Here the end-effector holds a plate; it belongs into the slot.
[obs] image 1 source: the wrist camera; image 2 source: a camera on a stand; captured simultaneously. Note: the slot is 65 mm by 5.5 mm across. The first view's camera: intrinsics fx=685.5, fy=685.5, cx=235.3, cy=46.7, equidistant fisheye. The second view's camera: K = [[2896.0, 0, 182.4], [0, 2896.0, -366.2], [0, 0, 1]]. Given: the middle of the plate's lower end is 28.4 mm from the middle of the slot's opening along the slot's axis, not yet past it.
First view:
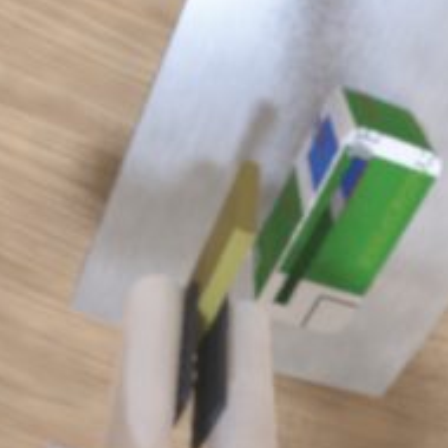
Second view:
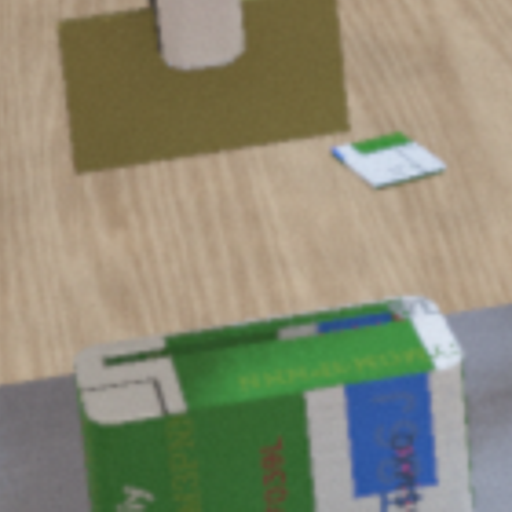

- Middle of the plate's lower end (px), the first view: (210, 251)
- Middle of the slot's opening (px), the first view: (317, 237)
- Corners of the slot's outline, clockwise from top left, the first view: (353, 156), (368, 161), (285, 307), (271, 303)
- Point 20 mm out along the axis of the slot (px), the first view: (324, 273)
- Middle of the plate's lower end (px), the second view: (212, 150)
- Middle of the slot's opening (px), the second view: (250, 337)
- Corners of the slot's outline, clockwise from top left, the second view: (102, 354), (391, 309), (396, 319), (105, 366)
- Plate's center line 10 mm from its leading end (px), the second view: (208, 108)
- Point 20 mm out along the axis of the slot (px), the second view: (241, 253)
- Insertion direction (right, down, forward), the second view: [0.09, 0.97, 0.22]
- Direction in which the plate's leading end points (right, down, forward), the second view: [0.11, 0.98, 0.15]
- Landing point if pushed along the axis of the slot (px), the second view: (223, 264)
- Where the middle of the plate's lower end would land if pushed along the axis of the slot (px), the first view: (212, 201)

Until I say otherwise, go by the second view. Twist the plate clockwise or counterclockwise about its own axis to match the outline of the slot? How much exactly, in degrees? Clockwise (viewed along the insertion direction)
0.9° clockwise

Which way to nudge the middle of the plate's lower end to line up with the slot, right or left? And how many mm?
4 mm right

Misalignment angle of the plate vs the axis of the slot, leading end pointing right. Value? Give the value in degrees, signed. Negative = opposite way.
+0.6

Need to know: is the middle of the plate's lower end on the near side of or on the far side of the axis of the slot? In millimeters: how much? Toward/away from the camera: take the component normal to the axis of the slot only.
38 mm to the far side

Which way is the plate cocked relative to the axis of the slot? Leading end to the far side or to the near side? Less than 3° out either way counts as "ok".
Near side

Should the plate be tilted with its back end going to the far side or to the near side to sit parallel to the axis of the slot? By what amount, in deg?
4.3° to the near side
